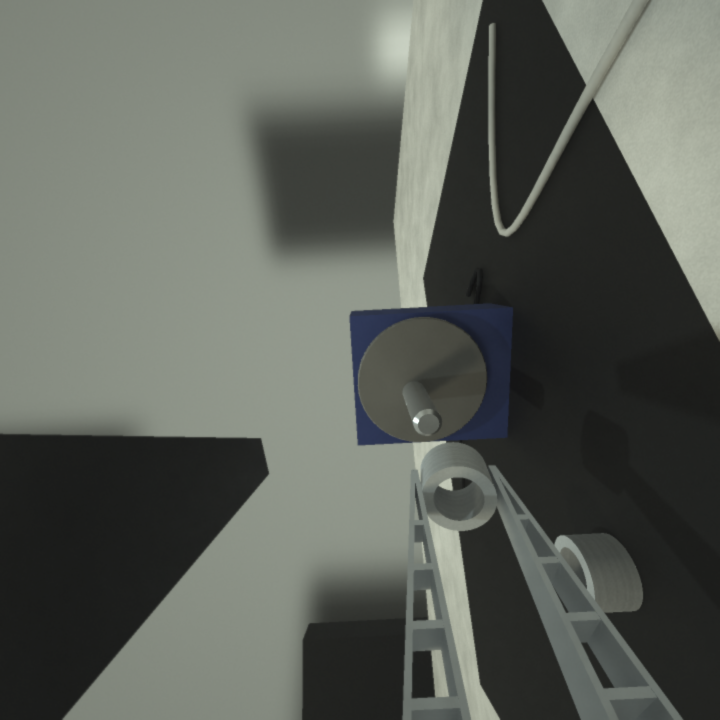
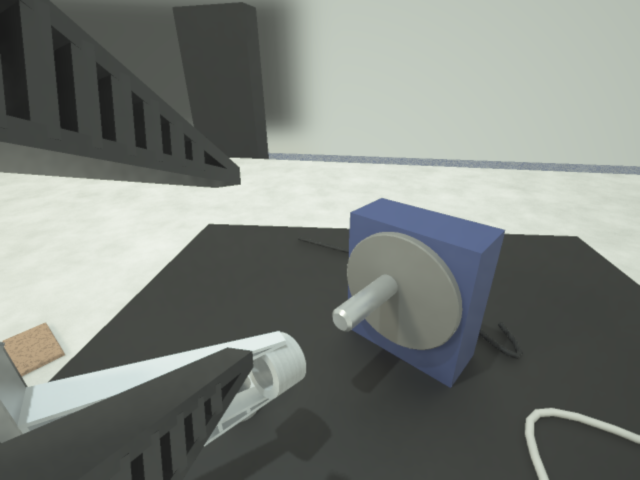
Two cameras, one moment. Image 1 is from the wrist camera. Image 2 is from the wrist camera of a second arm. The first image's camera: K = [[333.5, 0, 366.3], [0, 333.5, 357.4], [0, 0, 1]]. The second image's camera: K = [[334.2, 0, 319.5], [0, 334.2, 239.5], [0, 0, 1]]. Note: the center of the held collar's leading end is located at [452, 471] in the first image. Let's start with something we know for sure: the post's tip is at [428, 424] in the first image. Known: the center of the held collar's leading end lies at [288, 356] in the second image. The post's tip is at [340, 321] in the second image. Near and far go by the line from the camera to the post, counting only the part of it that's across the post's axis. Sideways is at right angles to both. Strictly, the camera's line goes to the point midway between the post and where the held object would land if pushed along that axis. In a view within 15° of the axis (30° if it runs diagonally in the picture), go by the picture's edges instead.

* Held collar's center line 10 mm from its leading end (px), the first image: [455, 485]
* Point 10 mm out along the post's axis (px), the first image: [432, 432]
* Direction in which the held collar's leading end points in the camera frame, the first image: [0.13, -0.24, 0.96]
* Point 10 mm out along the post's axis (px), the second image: [328, 330]
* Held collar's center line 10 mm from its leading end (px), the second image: [274, 365]
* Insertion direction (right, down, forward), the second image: [0.68, -0.34, 0.65]
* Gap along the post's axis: 36.6 mm
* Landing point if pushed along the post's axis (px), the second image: [333, 322]
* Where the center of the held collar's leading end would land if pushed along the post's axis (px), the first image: [434, 432]
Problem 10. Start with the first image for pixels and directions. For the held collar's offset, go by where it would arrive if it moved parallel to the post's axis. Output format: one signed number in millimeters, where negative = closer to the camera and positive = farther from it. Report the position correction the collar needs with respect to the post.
-5.9
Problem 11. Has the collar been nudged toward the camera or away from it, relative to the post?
Away from it
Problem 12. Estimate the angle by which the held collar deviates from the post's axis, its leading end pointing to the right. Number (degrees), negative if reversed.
8
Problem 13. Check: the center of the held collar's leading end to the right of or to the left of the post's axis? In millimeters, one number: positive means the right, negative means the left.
1.1
